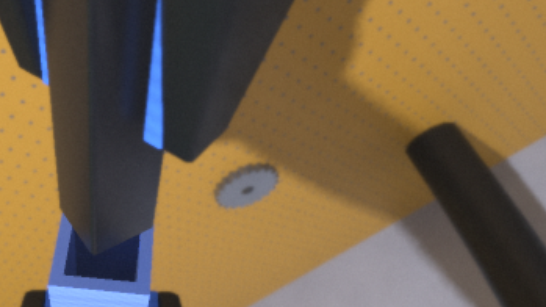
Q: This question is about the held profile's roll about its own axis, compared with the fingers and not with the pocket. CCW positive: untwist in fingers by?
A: +19°

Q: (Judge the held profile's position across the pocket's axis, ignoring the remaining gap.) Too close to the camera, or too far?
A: Too far.
